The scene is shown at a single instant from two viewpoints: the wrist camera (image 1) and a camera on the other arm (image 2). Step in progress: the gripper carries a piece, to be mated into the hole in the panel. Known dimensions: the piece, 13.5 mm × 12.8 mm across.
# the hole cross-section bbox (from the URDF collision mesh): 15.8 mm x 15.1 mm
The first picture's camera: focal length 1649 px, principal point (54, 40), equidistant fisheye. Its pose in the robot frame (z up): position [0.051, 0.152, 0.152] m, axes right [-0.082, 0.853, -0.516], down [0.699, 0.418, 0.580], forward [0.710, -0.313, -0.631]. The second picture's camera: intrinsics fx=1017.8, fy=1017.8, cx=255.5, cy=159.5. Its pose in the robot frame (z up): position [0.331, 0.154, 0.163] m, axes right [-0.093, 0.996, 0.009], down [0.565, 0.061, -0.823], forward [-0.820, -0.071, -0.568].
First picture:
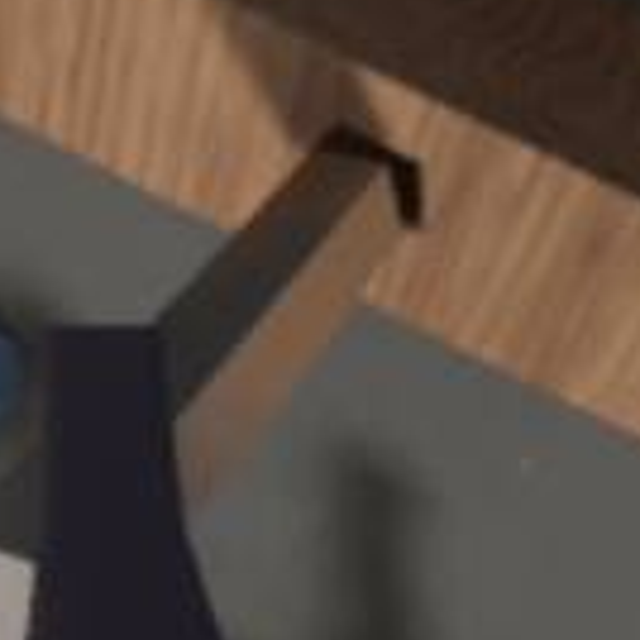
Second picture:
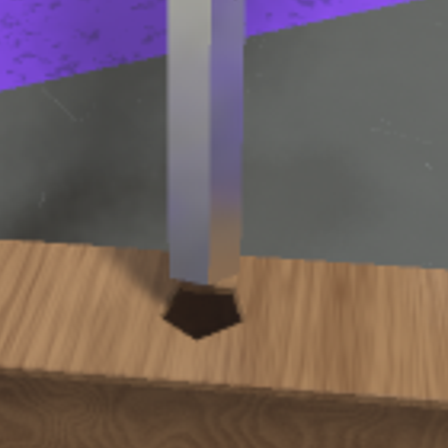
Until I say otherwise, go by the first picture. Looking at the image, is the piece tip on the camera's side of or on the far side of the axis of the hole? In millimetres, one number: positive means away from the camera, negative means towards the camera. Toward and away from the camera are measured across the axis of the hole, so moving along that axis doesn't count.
-3.1

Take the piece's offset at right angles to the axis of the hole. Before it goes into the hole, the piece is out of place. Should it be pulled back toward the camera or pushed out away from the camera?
Pushed out

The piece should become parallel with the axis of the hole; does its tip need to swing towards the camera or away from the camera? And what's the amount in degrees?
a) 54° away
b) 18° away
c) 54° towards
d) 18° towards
d

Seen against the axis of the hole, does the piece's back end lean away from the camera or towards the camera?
towards

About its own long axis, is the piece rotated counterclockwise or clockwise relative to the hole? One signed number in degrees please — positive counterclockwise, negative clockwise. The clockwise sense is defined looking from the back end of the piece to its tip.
+16

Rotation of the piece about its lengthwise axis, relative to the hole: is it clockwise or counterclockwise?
counterclockwise
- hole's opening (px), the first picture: (363, 184)
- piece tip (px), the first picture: (345, 204)
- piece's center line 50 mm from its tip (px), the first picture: (142, 447)
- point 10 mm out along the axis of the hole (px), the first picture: (326, 244)
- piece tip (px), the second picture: (203, 270)
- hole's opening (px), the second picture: (202, 307)
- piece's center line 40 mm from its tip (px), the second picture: (204, 62)
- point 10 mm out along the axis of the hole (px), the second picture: (201, 267)
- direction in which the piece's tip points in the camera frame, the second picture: [-0.02, 0.96, 0.28]
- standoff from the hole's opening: 6.5 mm
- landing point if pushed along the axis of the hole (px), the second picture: (203, 296)
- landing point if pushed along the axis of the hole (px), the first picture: (368, 166)
